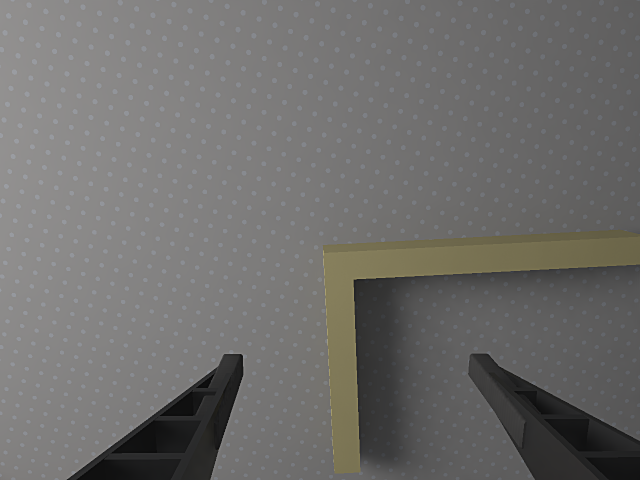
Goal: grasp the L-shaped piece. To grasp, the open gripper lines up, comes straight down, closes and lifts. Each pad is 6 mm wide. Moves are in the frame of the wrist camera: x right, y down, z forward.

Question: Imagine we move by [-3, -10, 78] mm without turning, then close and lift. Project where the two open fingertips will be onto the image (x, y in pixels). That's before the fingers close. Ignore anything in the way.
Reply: [264, 303] and [412, 303]

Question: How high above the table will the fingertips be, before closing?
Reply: 12 mm

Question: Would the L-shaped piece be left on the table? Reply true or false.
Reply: false

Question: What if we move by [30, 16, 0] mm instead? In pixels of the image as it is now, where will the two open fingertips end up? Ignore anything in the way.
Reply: [327, 410] and [552, 410]

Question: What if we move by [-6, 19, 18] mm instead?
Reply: [237, 398] and [438, 397]
